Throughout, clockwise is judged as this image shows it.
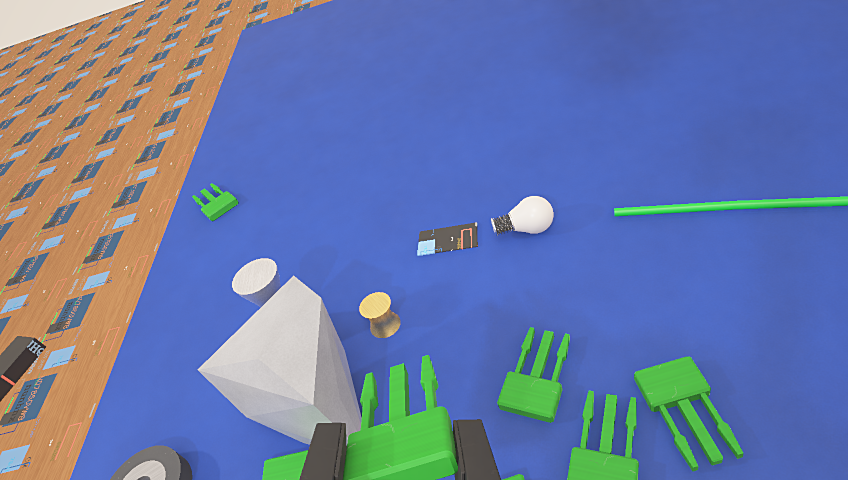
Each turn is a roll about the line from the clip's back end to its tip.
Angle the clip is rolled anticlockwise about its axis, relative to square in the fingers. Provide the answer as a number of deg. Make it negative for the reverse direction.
18
